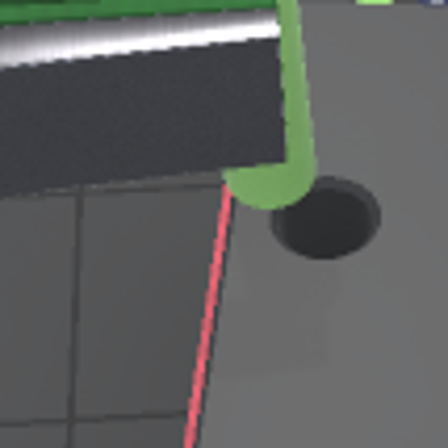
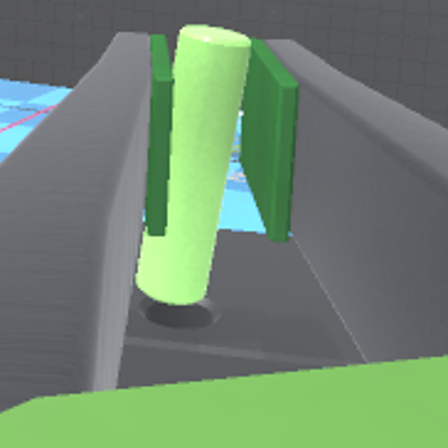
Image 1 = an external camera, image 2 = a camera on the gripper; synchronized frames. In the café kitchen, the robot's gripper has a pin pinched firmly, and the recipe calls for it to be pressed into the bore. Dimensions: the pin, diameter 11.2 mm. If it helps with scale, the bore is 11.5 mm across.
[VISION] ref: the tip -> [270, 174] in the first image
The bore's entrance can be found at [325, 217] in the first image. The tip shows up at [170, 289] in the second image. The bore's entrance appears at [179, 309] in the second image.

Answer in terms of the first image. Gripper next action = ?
Swing the pin's upper end 7° further from the camera, pivoting on its tip. Move the pin 6.3 mm to the right and 2.2 mm nearer to the camera. Then guide it straight in.
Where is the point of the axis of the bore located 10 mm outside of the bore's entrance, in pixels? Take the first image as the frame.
[322, 162]
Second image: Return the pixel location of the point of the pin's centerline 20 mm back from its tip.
[191, 169]
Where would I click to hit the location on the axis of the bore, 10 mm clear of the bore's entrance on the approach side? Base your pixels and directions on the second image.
[182, 251]
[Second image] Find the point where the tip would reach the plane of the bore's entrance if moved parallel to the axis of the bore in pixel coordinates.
[168, 326]
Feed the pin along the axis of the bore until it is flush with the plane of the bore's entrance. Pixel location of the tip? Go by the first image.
[273, 208]
